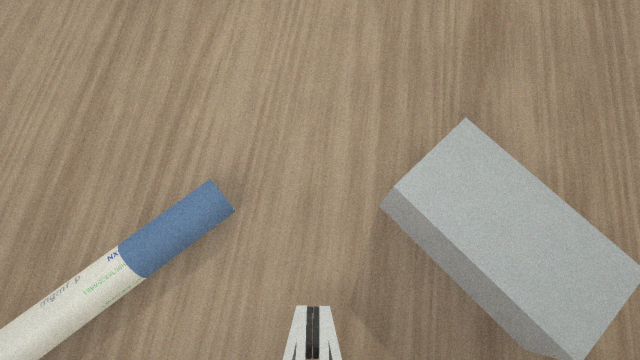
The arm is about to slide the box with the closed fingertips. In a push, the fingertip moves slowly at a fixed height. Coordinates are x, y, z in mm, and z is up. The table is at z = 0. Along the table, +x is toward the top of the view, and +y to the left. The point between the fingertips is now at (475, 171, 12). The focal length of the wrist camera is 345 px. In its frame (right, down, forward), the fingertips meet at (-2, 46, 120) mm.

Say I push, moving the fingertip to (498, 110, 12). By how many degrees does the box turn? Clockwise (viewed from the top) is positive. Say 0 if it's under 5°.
0
